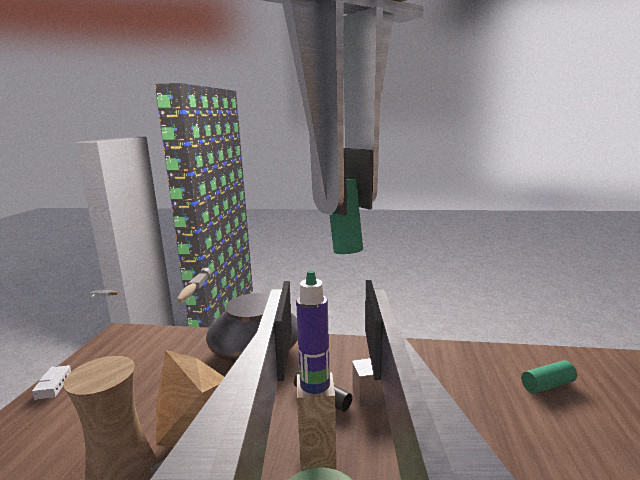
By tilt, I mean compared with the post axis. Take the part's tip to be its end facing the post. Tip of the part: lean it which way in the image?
Left

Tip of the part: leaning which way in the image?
Right

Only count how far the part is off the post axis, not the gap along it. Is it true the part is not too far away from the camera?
No

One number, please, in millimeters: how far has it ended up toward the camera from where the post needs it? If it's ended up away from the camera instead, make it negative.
-7.6 mm

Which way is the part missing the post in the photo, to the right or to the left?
It's missing it to the right.

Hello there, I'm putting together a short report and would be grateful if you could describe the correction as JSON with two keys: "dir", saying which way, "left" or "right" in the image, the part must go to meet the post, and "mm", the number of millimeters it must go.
{"dir": "left", "mm": 22.0}

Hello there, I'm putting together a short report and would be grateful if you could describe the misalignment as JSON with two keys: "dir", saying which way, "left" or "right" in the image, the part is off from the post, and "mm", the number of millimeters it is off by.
{"dir": "right", "mm": 22.0}

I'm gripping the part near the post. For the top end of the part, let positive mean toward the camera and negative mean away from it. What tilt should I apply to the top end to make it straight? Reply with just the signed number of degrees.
7

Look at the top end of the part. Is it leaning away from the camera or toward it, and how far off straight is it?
Away from the camera, 7 degrees

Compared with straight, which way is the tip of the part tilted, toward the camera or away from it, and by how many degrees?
Toward the camera, 7°
